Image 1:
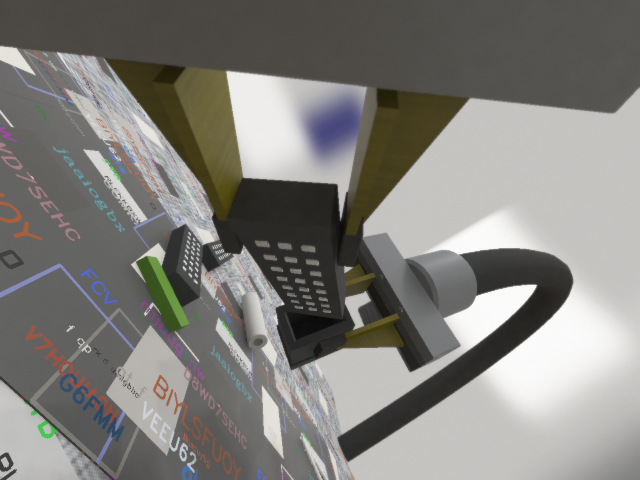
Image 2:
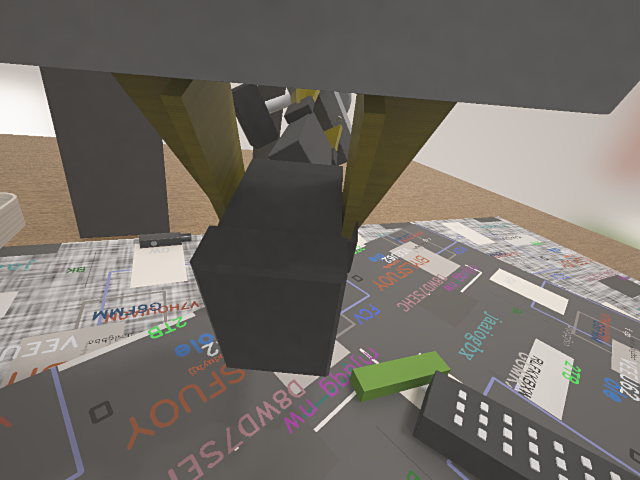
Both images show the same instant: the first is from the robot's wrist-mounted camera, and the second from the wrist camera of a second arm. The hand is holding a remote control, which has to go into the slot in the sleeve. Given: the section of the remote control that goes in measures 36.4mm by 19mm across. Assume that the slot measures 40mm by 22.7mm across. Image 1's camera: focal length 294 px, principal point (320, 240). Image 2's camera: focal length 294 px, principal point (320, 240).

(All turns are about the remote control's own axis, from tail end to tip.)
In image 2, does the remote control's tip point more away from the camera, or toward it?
Toward
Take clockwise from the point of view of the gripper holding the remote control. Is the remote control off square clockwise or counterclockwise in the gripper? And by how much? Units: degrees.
4° clockwise
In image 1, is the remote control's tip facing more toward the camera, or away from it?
Away
